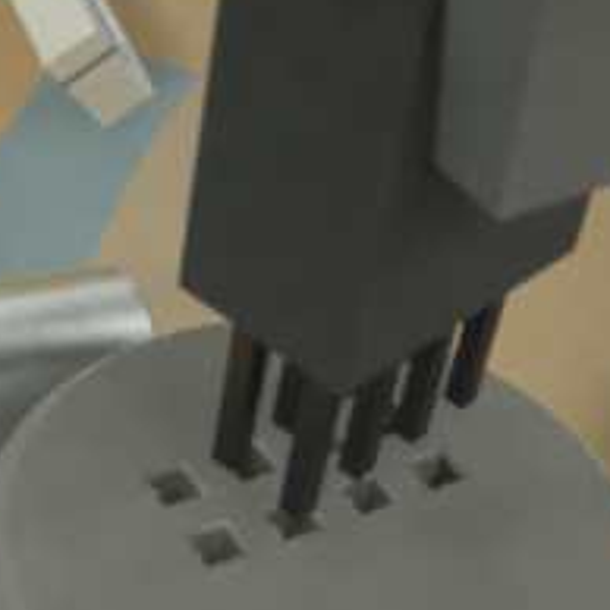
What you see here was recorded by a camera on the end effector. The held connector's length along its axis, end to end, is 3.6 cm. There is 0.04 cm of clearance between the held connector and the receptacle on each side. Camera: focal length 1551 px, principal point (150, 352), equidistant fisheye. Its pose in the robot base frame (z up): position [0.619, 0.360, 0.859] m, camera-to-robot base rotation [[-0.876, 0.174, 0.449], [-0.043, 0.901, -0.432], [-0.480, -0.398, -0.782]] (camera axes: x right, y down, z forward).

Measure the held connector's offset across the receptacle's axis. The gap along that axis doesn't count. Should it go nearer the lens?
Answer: Yes

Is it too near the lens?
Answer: No

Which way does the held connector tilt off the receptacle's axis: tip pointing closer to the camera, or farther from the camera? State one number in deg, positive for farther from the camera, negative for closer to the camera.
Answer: -2.2

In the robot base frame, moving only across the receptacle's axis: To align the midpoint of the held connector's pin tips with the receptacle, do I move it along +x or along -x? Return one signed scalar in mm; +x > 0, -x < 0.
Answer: 1.5

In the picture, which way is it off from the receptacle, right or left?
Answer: right

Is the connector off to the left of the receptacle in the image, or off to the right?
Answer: It's off to the right.

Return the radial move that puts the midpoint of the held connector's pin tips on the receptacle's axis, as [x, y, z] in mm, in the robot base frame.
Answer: [1.5, 1.1, 1.5]

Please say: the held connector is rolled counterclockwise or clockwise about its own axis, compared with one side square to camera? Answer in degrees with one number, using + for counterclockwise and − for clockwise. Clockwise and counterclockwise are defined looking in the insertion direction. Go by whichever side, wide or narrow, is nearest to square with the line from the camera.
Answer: -30.8

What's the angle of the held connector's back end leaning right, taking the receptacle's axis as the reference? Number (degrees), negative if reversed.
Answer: 0.9

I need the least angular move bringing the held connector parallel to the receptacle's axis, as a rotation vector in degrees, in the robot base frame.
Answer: [-2, 1, -1]

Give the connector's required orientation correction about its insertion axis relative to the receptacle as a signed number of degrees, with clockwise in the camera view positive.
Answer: 17.1°

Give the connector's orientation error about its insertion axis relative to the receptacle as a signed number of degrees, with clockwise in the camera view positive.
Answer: -17.1°
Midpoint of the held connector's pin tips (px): (349, 428)
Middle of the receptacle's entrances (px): (308, 475)
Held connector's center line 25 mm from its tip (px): (439, 44)
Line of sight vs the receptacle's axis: 46.6 deg
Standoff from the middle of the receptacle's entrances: 2.9 mm
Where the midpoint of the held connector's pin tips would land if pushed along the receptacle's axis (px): (341, 464)
